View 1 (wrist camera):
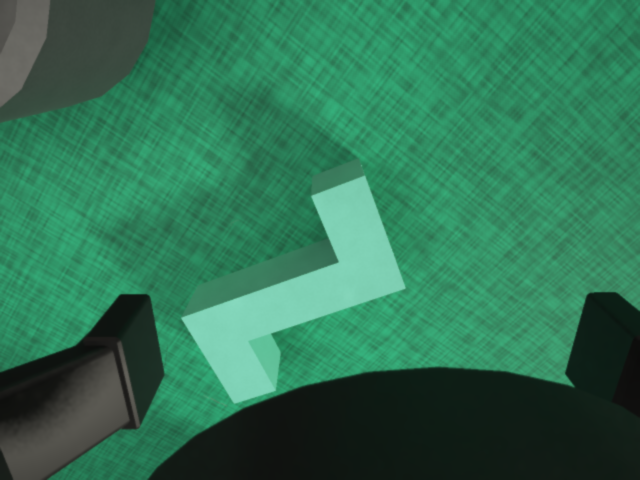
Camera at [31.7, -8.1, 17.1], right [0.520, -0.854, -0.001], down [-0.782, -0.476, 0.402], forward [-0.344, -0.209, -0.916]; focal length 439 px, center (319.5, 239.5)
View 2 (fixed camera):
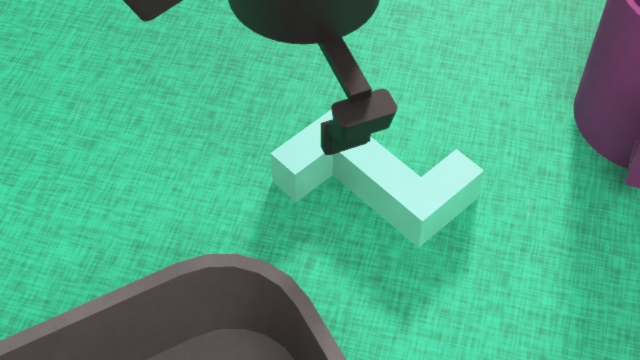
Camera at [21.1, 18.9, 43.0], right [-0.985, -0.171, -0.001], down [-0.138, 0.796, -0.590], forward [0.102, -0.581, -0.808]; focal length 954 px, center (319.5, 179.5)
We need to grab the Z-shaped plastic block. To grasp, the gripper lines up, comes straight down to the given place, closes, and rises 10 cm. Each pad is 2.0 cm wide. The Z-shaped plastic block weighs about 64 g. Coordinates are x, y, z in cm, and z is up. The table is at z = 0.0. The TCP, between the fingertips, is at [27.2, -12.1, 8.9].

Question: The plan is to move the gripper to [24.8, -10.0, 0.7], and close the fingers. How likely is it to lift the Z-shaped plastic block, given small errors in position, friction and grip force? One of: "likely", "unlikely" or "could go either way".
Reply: unlikely

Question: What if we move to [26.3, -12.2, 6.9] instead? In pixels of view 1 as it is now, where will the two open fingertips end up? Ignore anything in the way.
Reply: [176, 317] and [514, 316]

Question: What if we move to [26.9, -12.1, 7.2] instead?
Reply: [176, 303] and [529, 302]

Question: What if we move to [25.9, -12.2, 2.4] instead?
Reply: [207, 256] and [457, 255]

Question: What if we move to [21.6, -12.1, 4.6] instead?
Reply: [137, 374] and [396, 373]

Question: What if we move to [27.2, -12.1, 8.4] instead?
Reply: [166, 322] and [562, 321]
